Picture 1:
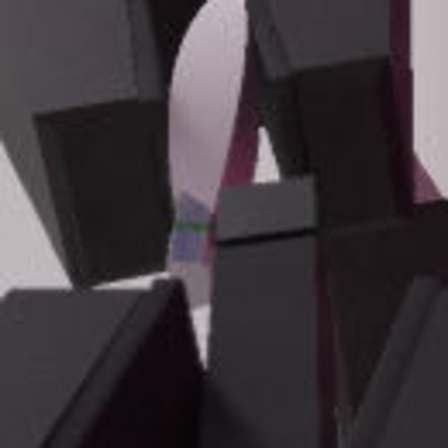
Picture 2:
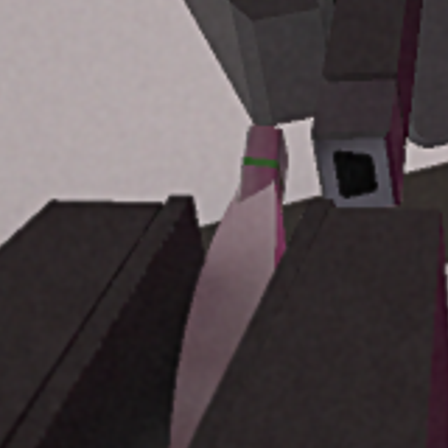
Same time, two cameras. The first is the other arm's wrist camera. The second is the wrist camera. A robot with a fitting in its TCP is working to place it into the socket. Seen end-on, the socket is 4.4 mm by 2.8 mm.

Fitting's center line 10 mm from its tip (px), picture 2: (254, 246)
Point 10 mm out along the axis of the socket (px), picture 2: (341, 271)
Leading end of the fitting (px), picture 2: (269, 144)
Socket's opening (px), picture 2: (355, 174)
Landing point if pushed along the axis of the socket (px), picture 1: (191, 288)
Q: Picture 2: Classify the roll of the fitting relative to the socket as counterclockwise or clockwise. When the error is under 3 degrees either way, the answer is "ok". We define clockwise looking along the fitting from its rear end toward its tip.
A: ok
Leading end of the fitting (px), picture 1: (191, 286)
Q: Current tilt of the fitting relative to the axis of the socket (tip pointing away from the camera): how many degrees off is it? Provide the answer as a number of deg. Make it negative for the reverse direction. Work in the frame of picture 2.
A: -1.5
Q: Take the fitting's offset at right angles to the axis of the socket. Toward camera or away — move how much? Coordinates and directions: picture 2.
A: 1.6 mm away from the camera.
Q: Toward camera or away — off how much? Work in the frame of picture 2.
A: 1.6 mm toward the camera.
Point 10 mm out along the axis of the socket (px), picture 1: (278, 151)
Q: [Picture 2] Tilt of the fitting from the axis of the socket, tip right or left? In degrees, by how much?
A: 2.7 degrees left
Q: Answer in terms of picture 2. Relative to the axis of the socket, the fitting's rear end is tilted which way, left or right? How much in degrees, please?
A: 2.7 degrees right
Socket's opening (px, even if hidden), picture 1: (276, 229)
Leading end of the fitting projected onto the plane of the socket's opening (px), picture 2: (269, 142)
